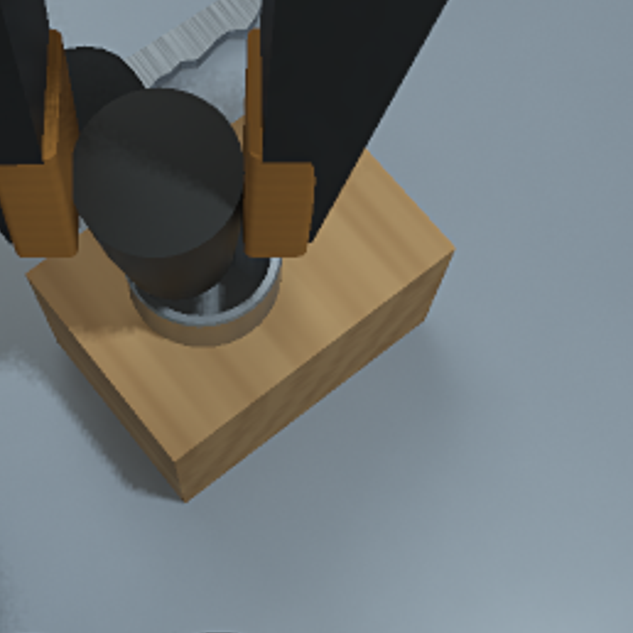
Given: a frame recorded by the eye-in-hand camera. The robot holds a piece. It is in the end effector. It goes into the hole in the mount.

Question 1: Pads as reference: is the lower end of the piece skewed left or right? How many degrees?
Right, 3°
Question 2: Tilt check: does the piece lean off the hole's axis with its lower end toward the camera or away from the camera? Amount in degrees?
Away, 6°
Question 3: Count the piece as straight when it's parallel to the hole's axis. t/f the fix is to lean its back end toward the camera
false
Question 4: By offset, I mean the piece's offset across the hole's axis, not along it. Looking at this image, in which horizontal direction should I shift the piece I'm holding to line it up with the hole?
To the right.
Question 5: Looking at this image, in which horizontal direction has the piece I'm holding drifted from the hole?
To the left.
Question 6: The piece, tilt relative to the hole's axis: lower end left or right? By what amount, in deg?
Right, 2°
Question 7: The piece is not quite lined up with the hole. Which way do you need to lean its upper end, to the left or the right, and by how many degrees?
To the right, 2°
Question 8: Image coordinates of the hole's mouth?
(201, 249)
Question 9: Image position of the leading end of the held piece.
(177, 242)
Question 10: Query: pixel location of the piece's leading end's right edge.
(235, 235)
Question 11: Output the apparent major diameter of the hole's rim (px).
140 px
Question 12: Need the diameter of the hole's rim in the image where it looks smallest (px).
129 px
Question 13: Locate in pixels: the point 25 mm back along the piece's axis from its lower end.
(159, 182)
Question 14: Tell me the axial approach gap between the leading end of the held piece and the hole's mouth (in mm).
3 mm
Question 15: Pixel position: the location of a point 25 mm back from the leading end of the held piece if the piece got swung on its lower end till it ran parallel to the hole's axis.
(165, 160)
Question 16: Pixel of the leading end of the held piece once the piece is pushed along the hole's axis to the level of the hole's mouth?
(178, 251)
